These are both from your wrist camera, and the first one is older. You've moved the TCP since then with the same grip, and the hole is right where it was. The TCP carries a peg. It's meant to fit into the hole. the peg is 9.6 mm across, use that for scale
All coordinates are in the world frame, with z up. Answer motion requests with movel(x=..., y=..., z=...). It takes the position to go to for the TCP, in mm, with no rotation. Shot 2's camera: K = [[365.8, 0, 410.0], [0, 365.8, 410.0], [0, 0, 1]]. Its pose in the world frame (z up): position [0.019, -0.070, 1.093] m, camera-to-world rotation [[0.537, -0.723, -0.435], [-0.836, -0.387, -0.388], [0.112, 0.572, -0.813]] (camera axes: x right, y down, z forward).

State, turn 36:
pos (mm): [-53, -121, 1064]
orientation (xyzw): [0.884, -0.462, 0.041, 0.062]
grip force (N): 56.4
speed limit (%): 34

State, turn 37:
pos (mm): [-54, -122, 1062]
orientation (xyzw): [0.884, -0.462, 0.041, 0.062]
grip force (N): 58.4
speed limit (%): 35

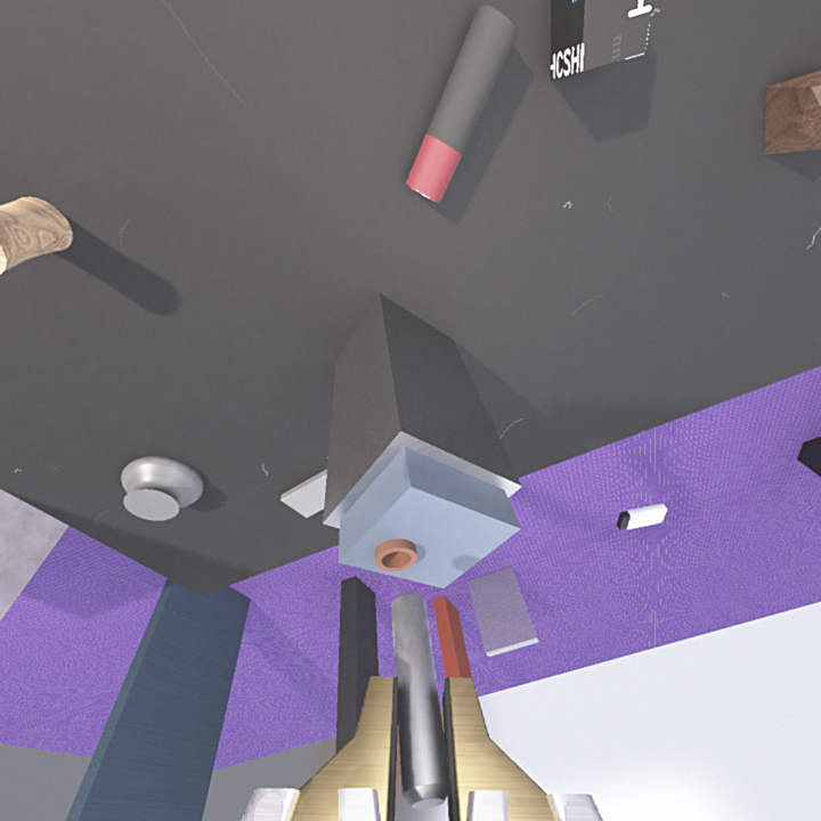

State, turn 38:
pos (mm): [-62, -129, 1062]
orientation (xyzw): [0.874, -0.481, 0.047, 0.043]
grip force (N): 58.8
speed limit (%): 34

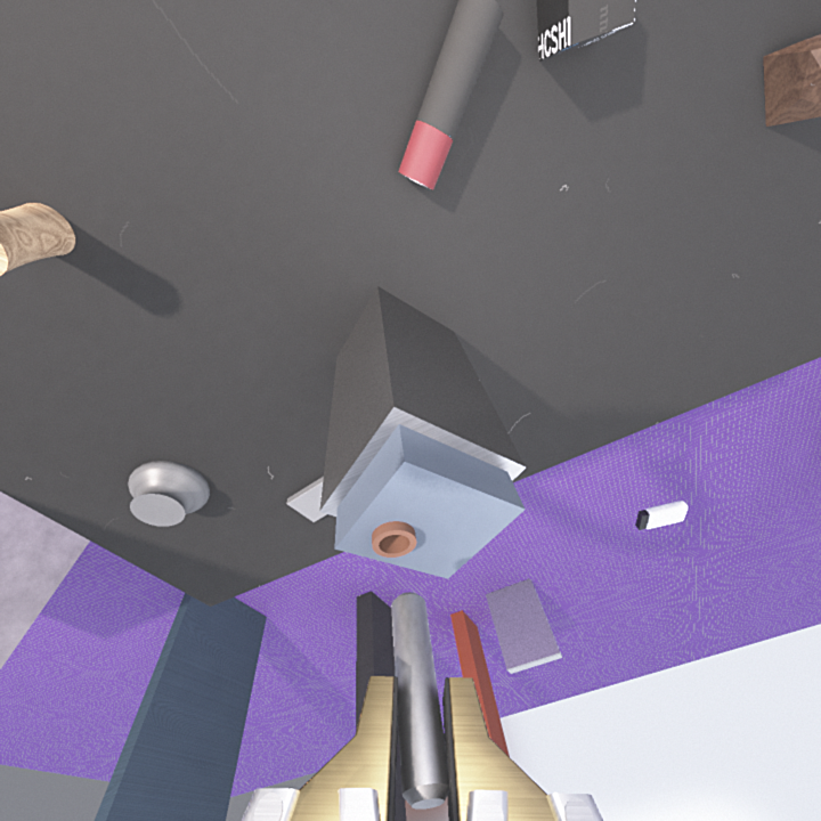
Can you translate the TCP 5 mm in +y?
movel(x=-62, y=-124, z=1062)
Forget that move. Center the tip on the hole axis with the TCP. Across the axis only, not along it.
movel(x=-62, y=-126, z=1062)
